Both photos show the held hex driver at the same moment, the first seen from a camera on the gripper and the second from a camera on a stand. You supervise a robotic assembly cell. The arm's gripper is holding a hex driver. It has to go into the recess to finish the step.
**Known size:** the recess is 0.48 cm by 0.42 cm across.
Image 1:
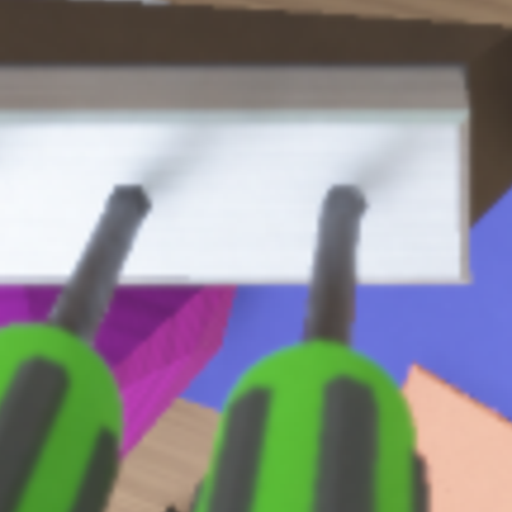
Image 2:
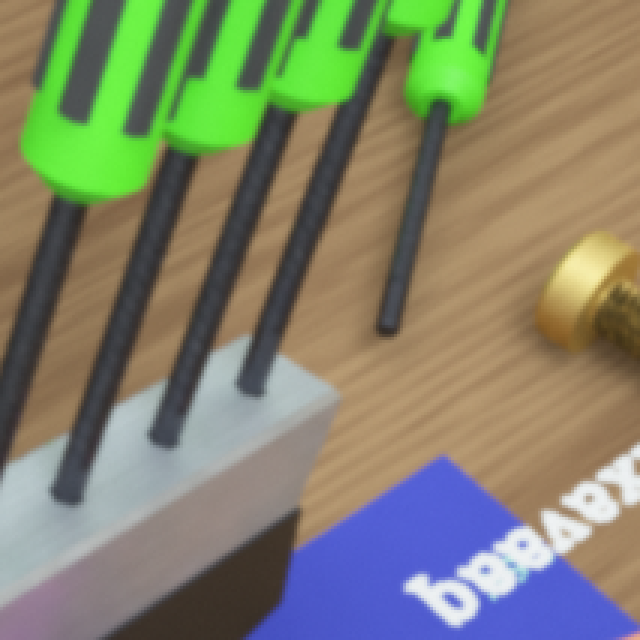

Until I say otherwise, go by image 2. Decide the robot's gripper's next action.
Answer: It's lined up and straight, so guide it straight in.
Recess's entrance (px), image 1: (344, 206)
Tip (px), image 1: (340, 205)
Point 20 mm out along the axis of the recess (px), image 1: (339, 272)
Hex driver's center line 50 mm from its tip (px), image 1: (321, 401)
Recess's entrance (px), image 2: (251, 387)
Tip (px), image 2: (249, 386)
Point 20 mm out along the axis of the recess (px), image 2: (299, 262)
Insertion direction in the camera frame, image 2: [-0.26, 0.80, 0.55]
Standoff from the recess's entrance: 0 mm
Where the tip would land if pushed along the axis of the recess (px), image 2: (249, 387)
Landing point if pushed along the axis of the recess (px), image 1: (340, 205)
